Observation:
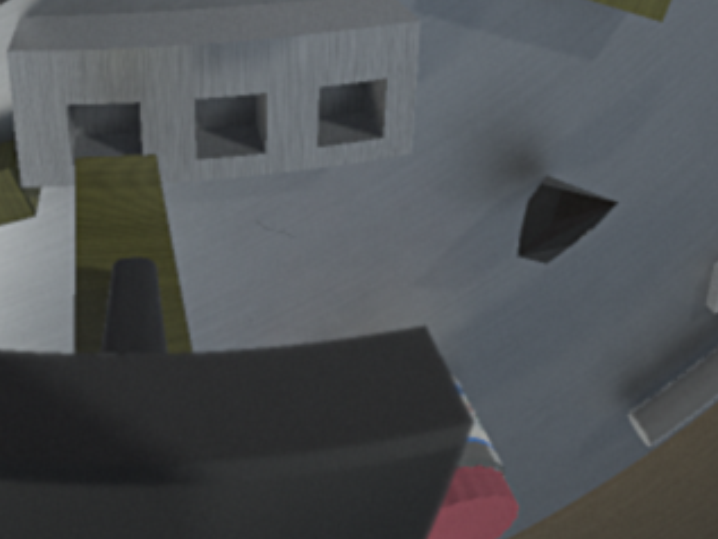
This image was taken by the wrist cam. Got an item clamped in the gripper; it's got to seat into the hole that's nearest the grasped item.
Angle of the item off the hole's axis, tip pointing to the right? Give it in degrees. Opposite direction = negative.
-2.9

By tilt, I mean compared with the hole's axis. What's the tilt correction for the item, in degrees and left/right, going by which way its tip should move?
2.9° right

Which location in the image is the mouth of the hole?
(105, 134)

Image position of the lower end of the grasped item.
(116, 185)

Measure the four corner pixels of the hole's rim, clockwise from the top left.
(66, 104), (139, 102), (143, 163), (71, 165)

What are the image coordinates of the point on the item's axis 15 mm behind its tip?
(120, 233)

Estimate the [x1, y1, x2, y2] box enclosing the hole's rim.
[66, 102, 143, 165]

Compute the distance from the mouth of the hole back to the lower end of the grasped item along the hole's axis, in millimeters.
21

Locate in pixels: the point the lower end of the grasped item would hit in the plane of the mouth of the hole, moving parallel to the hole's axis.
(117, 133)

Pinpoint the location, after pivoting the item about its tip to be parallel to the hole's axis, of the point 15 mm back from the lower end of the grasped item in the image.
(116, 232)
